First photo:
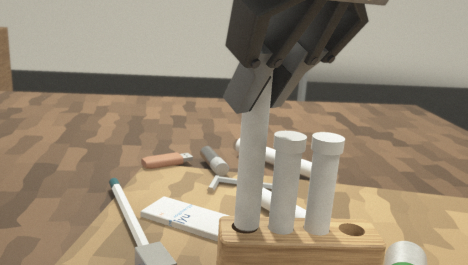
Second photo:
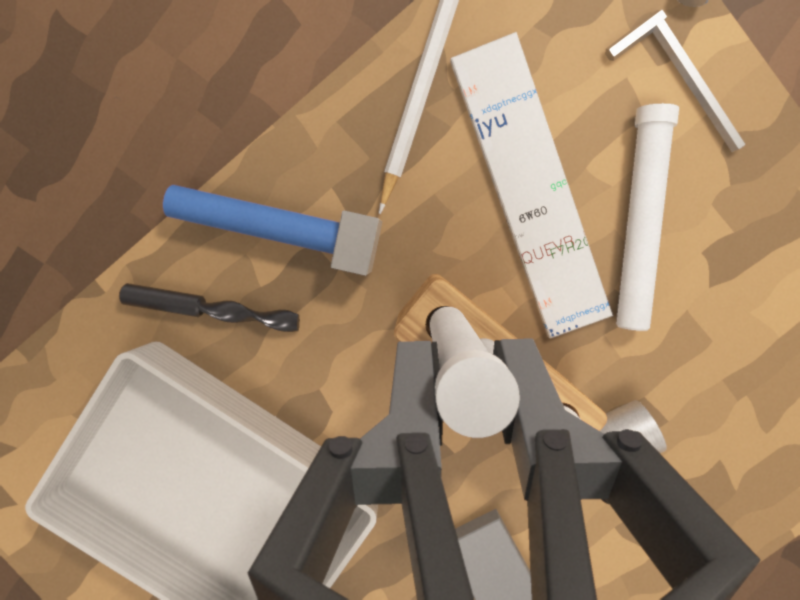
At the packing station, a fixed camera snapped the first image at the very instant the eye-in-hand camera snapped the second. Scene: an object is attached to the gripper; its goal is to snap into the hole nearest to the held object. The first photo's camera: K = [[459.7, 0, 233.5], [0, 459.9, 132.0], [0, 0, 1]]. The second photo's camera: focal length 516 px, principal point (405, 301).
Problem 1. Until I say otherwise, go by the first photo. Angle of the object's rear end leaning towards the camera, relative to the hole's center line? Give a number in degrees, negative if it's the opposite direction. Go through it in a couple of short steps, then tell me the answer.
Leading end at (246, 225)
50 mm back along its center line: (253, 143)
If it were straight, that would be at (253, 143)
The difference has a component of 0.0 px farther from the camera
At about 0.59 px/mm, that's 0.0 / 0.59 = 0.0 mm
Its rear end leans asin(0.0 / 50) = 0° that way
Answer: 0
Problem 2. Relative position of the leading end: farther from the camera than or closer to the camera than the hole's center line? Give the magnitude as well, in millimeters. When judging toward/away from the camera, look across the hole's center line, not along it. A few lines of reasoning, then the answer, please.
Leading end at (246, 225), hole at (244, 226)
Gap along the axis ≈ 0.1 mm
Pushed straight in, it lands at (246, 225)
Its miss has a component of 1.1 px farther from the camera
Scale that way ≈ 0.86 px/mm
Offset = 1.1 / 0.86 = 1.3 mm
Answer: farther, 1.3 mm
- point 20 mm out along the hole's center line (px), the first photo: (247, 194)
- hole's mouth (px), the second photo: (443, 324)
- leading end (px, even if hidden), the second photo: (447, 324)
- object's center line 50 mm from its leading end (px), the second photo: (458, 349)
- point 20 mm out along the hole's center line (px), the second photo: (446, 332)
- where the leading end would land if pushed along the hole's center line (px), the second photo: (447, 324)
